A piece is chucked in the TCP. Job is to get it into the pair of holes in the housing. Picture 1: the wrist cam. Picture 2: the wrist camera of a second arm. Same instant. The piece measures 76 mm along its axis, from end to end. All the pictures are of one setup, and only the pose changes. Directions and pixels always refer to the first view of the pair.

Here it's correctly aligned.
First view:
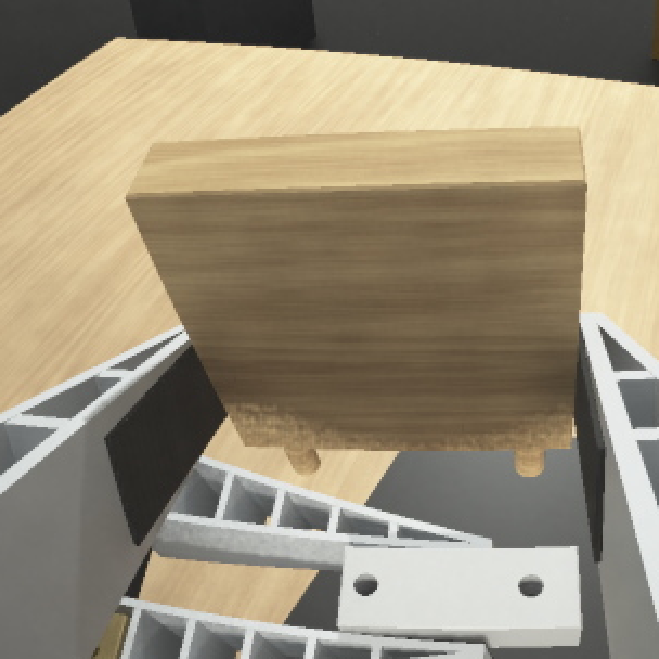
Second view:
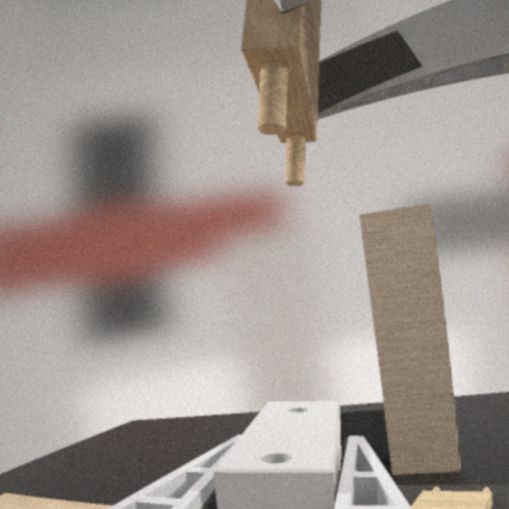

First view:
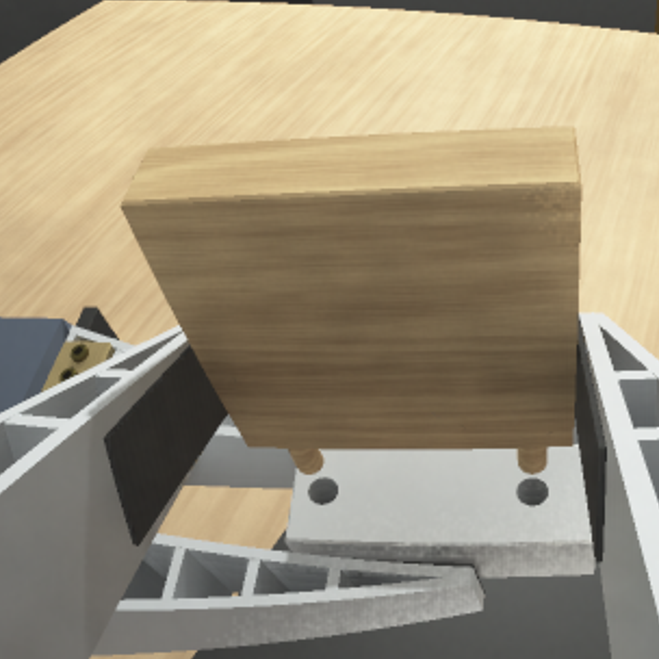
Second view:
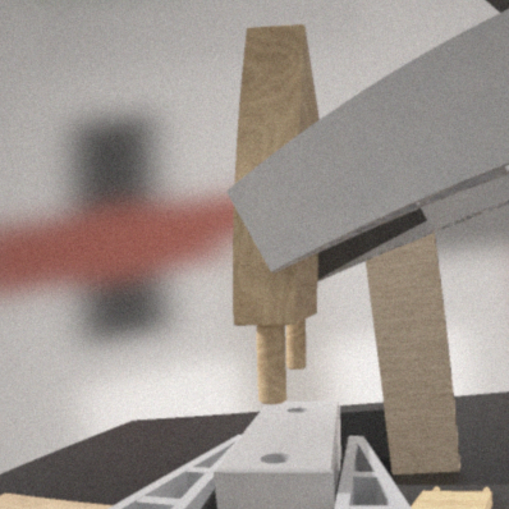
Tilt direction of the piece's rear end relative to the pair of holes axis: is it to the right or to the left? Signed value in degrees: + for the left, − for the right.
1
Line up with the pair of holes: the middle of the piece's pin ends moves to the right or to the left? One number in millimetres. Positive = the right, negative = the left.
0
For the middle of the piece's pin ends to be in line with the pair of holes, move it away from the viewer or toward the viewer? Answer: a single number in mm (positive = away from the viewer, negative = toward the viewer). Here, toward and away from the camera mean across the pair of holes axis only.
0
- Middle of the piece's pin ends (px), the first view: [419, 465]
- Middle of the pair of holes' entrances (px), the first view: [426, 492]

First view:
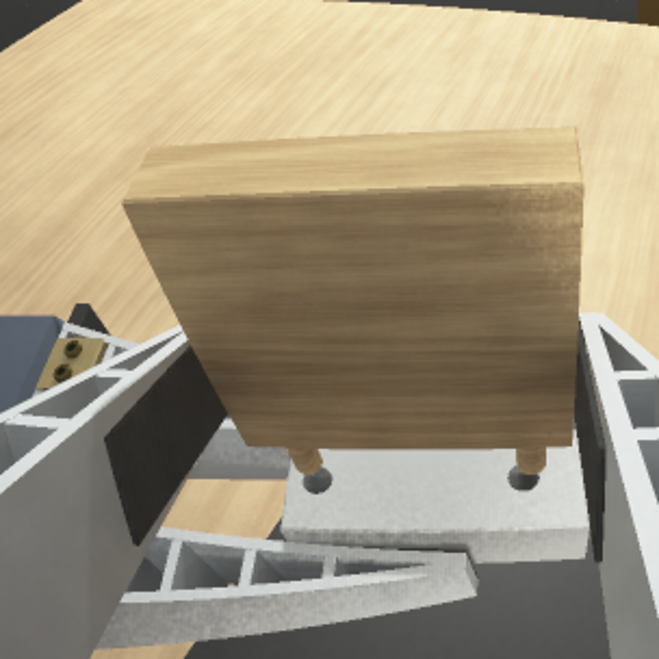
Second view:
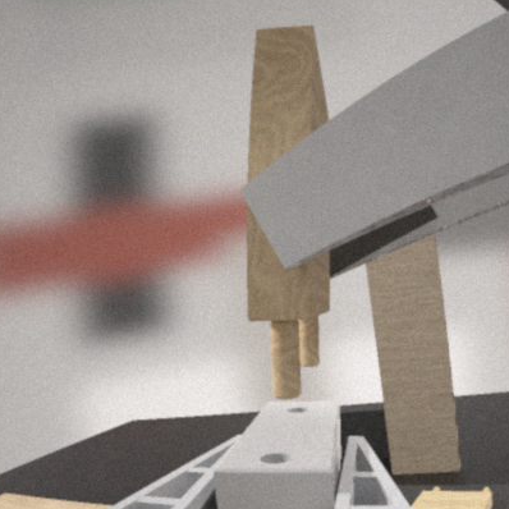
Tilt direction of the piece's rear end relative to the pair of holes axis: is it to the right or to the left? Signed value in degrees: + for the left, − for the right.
1
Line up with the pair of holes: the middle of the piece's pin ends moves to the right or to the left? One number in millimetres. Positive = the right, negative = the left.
-1
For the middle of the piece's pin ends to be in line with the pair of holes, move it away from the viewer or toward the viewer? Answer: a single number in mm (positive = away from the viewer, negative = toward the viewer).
4
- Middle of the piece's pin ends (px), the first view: [418, 465]
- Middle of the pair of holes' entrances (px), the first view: [418, 480]
